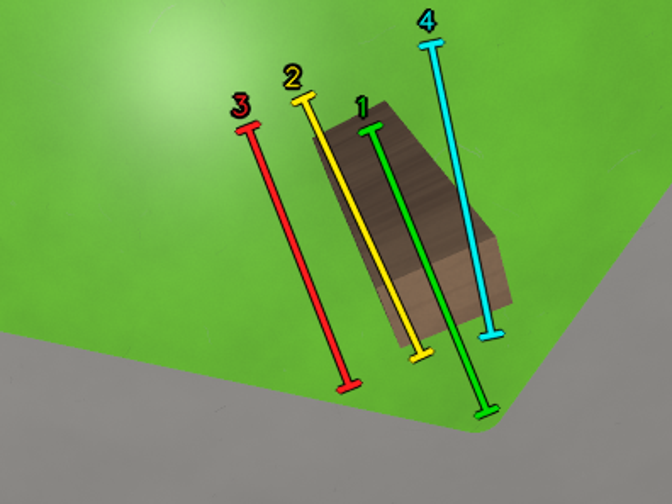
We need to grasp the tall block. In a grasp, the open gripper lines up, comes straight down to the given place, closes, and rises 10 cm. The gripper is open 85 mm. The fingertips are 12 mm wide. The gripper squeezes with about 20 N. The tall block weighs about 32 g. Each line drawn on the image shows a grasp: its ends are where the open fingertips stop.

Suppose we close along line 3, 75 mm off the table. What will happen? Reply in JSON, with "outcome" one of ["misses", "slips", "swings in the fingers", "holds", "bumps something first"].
{"outcome": "misses"}
